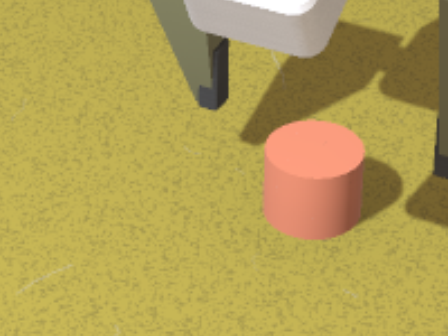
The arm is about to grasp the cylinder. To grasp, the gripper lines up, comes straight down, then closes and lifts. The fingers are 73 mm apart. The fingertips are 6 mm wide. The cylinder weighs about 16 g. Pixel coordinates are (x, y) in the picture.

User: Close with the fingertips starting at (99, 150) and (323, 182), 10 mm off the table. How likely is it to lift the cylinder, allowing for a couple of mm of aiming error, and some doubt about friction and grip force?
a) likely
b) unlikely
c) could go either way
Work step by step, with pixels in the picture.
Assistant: Way in: a finger hits the cylinder at (342, 157).
Answer: b
